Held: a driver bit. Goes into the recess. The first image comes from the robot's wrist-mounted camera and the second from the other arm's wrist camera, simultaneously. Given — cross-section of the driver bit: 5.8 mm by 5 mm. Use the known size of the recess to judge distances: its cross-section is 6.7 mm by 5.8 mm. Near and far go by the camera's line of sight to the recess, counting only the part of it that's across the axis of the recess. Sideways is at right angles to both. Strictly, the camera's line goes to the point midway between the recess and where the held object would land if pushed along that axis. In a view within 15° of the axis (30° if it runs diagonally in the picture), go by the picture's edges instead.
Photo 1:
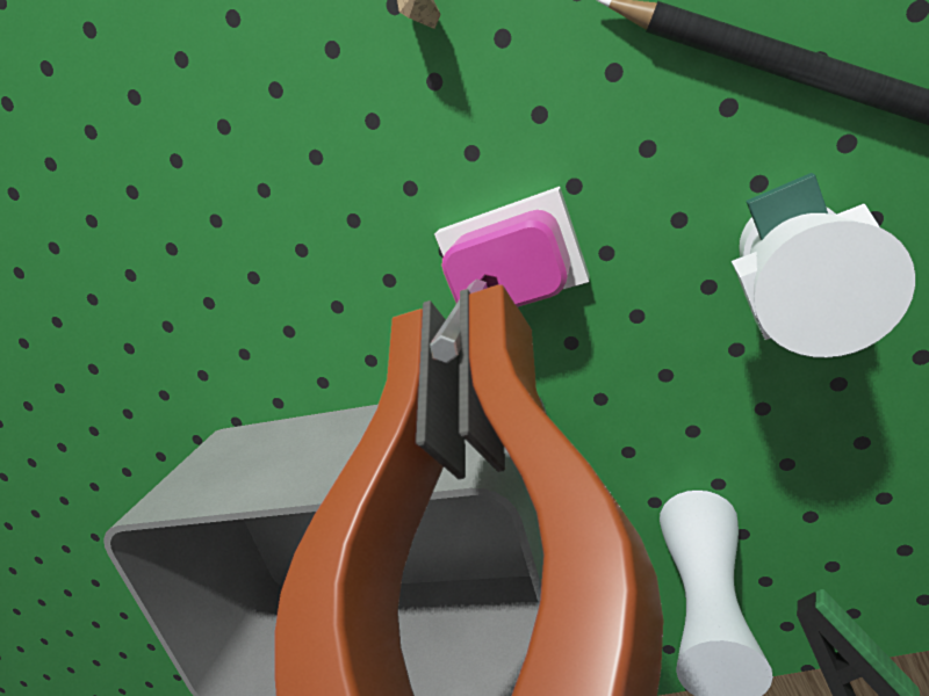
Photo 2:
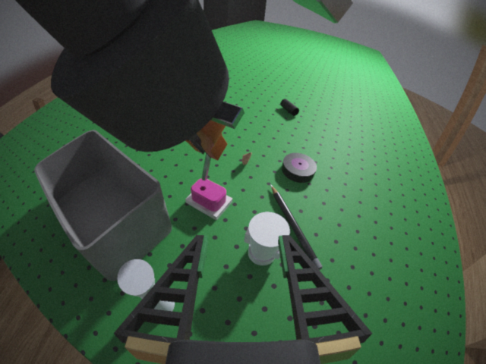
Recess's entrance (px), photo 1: [489, 285]
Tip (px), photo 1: [478, 288]
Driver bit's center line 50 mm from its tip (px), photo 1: [454, 331]
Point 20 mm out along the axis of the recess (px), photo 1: [475, 308]
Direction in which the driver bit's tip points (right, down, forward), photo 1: [0.13, -0.27, 0.95]
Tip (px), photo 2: [204, 179]
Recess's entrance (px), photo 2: [202, 188]
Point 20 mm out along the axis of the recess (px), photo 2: [201, 174]
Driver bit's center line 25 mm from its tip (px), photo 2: [207, 161]
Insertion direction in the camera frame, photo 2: [-0.07, 0.69, 0.72]
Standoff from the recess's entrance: 11.4 mm
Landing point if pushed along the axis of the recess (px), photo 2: [204, 186]
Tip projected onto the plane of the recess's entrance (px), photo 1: [486, 276]
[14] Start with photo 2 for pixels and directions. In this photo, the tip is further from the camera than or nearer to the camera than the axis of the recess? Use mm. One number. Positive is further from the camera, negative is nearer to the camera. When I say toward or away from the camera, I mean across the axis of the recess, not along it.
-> +2.2
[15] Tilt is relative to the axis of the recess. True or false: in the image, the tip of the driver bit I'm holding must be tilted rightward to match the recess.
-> True
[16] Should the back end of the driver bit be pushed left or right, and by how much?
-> Left, 10°
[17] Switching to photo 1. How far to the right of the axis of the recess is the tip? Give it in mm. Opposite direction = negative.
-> -2.2
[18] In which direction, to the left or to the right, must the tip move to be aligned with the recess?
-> Right
